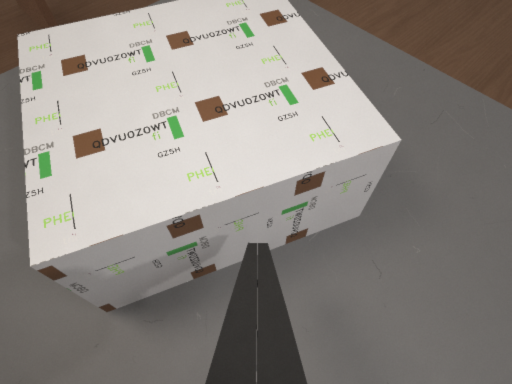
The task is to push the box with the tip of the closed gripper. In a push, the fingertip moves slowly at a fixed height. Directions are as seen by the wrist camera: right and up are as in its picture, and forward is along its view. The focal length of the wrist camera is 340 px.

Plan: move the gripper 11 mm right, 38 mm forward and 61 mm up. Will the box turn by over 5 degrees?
Yes

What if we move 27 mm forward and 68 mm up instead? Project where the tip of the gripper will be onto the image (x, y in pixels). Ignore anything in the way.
(257, 134)

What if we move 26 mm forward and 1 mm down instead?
(257, 248)

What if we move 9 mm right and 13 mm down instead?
(275, 279)

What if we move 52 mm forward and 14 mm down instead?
(257, 261)

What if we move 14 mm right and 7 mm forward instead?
(283, 252)

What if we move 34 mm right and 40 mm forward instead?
(310, 243)

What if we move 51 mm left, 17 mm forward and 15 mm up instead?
(169, 223)
